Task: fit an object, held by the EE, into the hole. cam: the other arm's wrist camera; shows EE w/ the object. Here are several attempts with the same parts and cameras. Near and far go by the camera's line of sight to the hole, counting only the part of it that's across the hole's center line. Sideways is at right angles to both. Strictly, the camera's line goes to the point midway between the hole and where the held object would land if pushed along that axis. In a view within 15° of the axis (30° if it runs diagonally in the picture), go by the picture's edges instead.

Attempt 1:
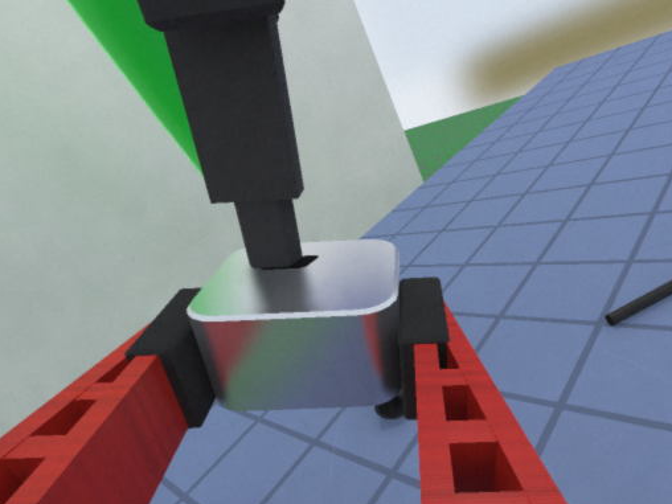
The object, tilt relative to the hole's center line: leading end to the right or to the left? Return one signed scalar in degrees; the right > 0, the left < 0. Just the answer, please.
0

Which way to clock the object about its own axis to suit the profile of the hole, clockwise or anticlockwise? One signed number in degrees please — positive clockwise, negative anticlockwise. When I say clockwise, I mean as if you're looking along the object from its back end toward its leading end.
1
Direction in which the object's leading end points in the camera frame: [0.05, 0.85, 0.53]

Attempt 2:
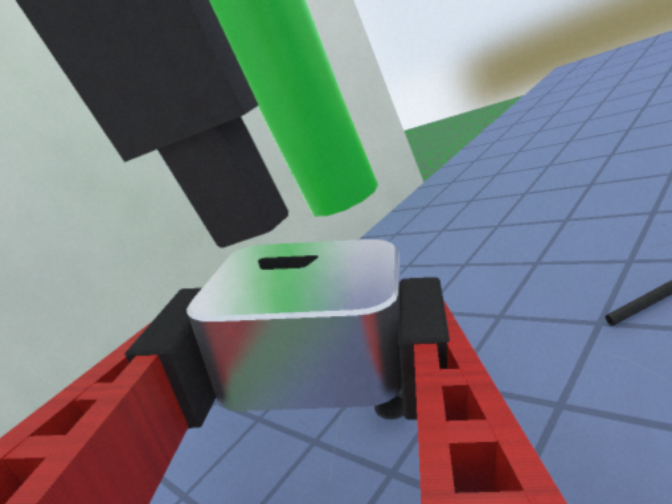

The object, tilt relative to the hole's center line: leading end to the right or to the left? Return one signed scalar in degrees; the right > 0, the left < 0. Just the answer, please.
16

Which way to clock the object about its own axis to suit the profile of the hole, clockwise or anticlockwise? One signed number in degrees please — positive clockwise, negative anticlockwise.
0
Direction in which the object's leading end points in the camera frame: [0.32, 0.78, 0.53]

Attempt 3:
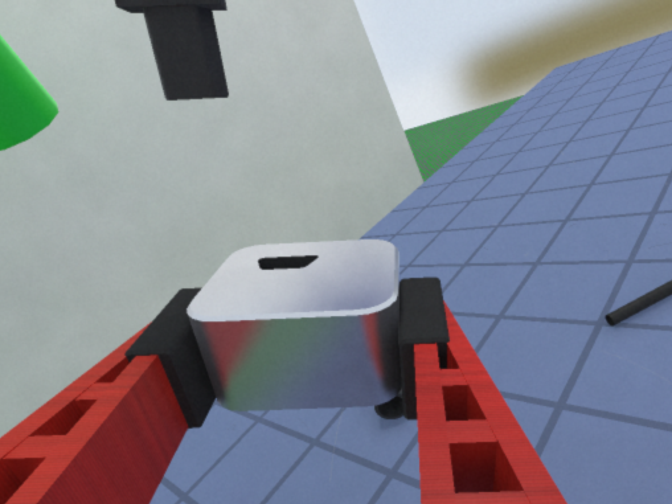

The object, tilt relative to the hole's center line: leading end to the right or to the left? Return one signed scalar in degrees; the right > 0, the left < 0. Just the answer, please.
-2

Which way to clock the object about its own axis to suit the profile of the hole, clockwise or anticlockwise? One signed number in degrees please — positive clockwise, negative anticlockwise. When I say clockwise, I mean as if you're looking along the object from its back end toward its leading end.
9
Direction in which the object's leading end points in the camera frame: [0.05, 0.89, 0.45]

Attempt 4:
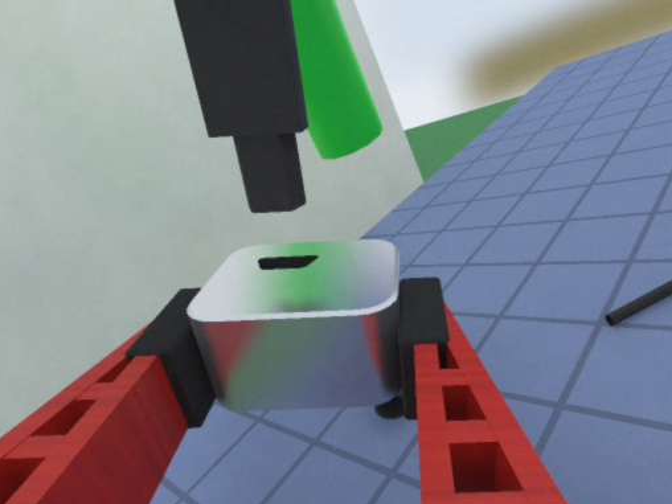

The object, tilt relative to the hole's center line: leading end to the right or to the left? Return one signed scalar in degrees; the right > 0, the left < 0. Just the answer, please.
0

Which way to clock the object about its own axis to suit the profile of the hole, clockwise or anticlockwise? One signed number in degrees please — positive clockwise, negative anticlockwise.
0
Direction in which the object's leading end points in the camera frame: [0.05, 0.86, 0.51]

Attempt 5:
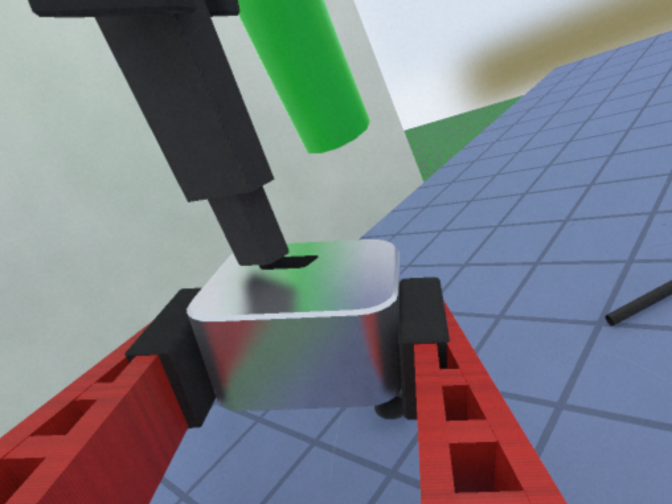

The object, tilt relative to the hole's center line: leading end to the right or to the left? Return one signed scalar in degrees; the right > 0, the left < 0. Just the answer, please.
11

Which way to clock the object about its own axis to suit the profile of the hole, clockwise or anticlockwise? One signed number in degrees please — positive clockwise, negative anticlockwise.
-24
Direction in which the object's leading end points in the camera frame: [0.25, 0.83, 0.49]

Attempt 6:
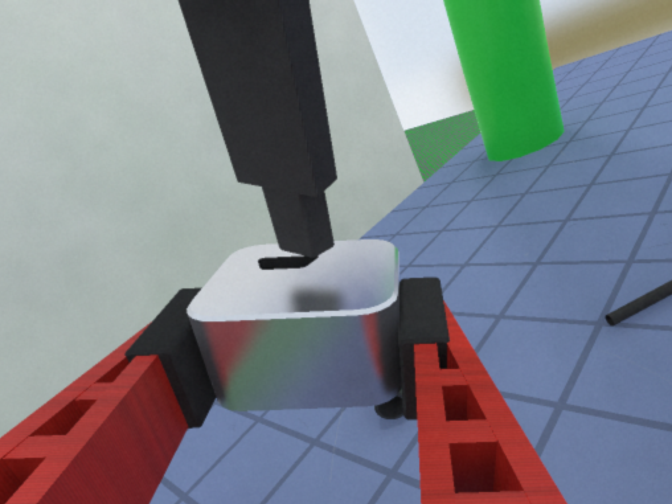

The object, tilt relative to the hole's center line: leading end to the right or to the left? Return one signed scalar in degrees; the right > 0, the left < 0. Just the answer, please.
4

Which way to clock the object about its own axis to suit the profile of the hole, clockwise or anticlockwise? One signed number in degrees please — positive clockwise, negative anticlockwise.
-24
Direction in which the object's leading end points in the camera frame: [0.05, 0.71, 0.70]

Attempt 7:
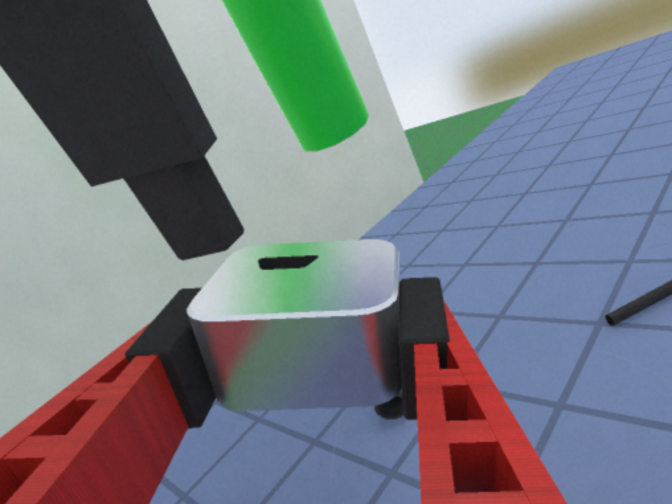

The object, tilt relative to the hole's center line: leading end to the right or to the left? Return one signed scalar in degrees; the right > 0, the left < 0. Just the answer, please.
14

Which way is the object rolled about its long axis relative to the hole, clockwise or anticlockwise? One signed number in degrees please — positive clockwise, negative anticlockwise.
0
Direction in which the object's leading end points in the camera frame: [0.23, 0.72, 0.65]

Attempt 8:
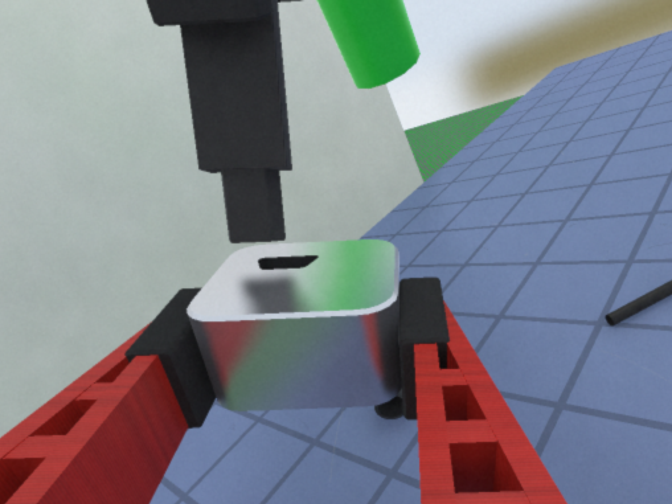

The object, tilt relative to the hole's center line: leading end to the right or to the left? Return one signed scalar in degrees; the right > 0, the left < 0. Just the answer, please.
-6

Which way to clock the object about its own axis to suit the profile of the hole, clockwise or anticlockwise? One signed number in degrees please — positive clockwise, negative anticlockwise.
4
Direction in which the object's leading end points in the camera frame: [0.04, 0.98, 0.22]
